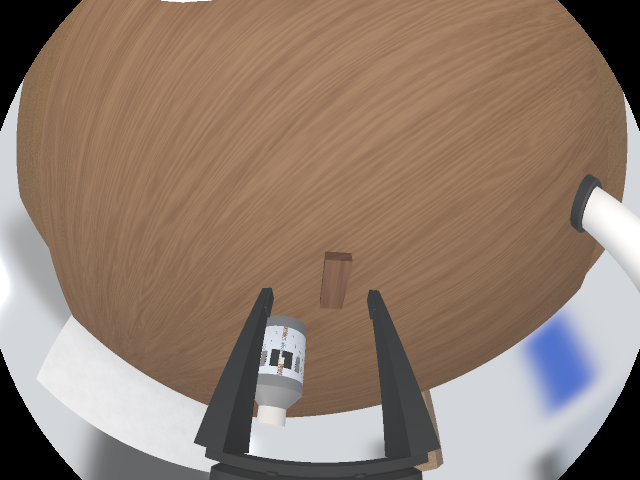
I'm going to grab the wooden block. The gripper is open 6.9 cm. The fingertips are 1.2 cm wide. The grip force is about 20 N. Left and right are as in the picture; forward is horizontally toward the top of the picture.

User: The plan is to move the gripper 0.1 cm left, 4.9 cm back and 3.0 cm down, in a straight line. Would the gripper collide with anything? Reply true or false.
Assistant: false

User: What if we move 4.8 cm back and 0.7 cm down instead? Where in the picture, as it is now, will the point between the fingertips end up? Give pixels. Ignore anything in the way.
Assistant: (320, 324)

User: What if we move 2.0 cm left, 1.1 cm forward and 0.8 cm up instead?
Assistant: (289, 292)

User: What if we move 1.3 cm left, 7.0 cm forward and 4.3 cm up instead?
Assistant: (281, 251)

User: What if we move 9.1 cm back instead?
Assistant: (320, 351)
